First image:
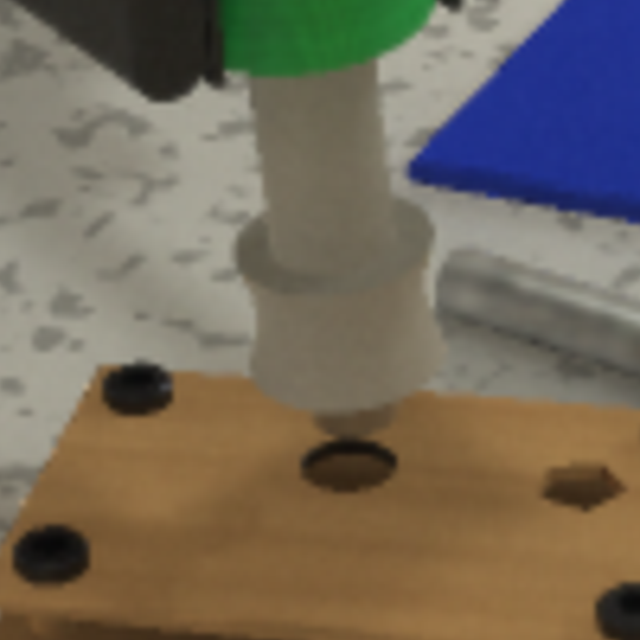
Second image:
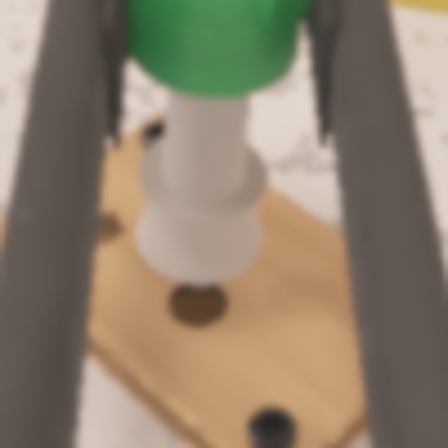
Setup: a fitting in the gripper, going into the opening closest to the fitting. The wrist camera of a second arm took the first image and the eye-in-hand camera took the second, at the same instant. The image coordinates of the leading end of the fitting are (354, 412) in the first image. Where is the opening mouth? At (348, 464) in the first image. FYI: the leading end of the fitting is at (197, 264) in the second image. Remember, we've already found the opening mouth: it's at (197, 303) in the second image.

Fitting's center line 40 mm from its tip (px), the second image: (213, 38)
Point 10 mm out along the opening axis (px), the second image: (196, 254)
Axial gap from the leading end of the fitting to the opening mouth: 6.3 mm
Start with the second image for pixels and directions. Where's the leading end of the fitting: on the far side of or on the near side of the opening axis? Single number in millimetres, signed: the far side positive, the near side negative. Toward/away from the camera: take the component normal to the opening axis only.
1.6
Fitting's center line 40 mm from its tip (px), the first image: (303, 7)
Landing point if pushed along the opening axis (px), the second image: (197, 294)
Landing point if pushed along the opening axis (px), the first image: (357, 472)
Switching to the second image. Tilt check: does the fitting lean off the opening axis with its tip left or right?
Left
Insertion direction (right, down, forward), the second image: [0.01, 0.83, 0.56]
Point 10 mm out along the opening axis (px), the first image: (343, 369)
